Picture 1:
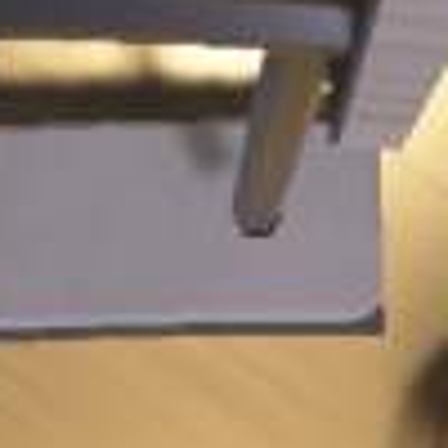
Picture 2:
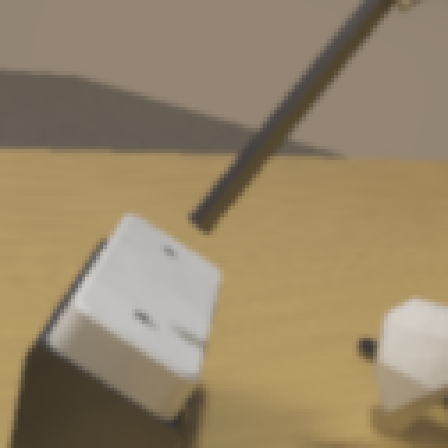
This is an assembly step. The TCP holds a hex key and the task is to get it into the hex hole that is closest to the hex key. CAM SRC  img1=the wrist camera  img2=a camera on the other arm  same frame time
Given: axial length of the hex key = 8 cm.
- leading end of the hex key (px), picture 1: (254, 211)
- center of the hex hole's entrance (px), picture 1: (257, 215)
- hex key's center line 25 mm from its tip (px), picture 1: (267, 166)
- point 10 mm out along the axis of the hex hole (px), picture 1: (265, 208)
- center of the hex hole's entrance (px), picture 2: (147, 320)
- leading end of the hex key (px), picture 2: (197, 227)
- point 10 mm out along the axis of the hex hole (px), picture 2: (173, 281)
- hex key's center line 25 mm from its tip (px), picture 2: (273, 133)
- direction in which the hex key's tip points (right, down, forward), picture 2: [-0.63, 0.78, 0.05]
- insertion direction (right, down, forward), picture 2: [-0.55, 0.83, 0.10]
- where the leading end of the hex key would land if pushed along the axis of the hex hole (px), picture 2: (141, 312)
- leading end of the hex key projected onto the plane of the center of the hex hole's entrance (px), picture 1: (238, 228)
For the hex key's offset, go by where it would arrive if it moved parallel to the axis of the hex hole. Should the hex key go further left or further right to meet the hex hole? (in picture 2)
right
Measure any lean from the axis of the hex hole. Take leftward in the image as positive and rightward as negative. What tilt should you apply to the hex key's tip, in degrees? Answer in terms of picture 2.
-5°
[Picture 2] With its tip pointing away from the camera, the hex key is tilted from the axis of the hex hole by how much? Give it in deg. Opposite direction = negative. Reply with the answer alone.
-3
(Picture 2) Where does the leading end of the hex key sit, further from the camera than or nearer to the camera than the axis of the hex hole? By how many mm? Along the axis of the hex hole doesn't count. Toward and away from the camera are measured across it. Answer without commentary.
2.7 mm further
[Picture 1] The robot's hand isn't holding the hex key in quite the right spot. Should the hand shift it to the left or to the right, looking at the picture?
It should shift it to the right.
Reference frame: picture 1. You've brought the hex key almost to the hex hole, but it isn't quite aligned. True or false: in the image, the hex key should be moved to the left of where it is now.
False
